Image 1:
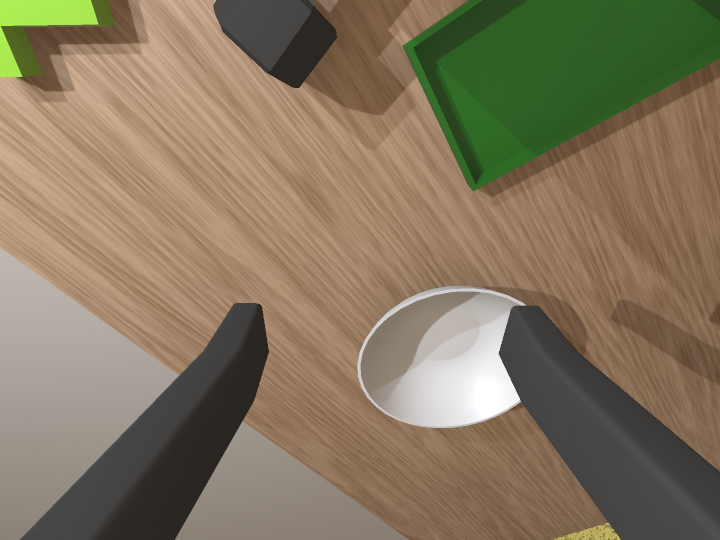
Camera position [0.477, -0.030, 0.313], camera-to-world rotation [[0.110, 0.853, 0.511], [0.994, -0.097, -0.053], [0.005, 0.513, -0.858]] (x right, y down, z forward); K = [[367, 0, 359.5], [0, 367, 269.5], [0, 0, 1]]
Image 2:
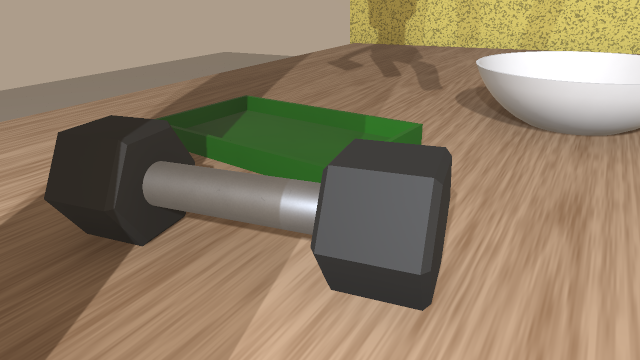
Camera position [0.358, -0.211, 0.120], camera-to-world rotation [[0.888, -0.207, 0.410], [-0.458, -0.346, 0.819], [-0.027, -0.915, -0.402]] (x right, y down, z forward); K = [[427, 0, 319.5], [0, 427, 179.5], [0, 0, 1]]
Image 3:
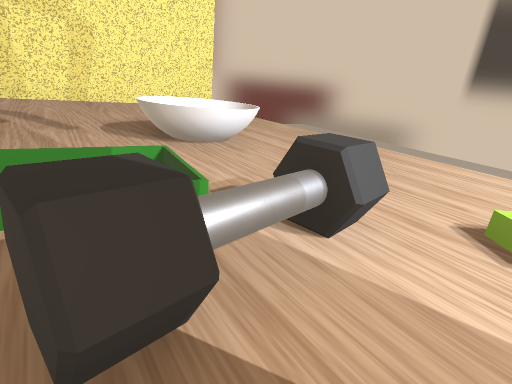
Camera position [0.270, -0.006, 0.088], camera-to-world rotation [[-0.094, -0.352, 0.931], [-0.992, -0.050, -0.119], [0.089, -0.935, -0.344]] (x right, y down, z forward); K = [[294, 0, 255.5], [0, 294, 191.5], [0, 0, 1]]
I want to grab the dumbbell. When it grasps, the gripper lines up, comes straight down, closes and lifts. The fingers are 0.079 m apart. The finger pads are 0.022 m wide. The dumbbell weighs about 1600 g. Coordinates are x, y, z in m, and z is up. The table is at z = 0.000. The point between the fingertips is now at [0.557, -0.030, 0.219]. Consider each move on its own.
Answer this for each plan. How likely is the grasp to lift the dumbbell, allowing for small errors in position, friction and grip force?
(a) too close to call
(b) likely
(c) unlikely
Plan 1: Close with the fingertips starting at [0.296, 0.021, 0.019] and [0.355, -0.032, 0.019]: c
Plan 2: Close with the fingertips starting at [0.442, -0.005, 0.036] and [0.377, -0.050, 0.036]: c
